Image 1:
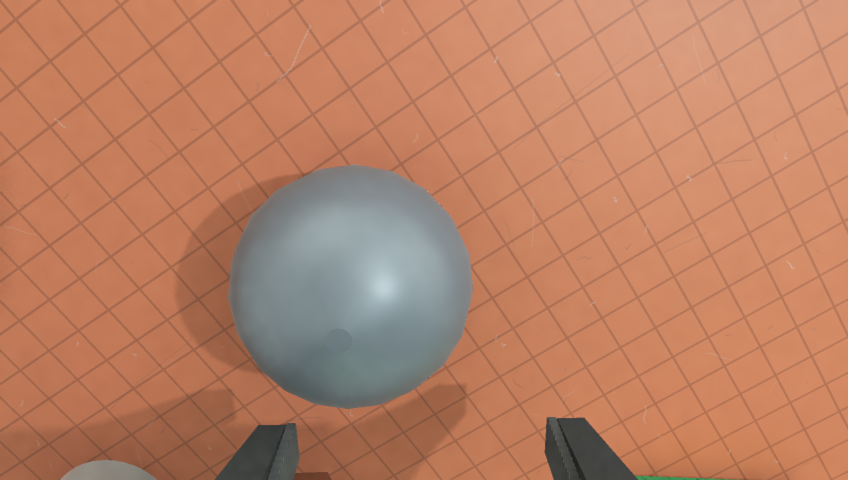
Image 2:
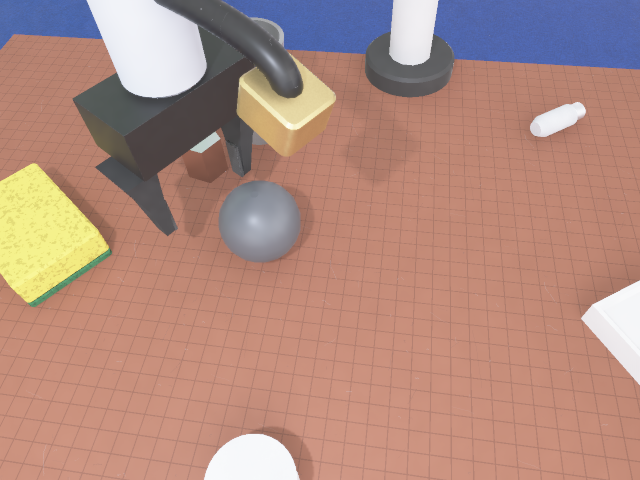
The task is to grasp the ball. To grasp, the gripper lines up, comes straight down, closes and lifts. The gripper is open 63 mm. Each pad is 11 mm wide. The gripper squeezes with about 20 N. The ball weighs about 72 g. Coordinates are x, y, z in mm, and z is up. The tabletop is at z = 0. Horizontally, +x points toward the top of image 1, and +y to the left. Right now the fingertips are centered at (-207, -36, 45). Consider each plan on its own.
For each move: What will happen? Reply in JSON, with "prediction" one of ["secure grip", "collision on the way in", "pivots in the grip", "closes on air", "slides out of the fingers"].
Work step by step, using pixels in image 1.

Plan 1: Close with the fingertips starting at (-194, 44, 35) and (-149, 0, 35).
Open fingertips: (114, 377) and (269, 209)
Their height above the table: 35 mm
Way in: a finger hits the ball at (272, 238).
Answer: {"prediction": "collision on the way in"}

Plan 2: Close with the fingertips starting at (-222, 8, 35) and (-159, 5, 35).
Open fingertips: (262, 463) and (253, 249)
Their height above the table: 35 mm
Way in: a finger hits the ball at (256, 271).
Answer: {"prediction": "collision on the way in"}
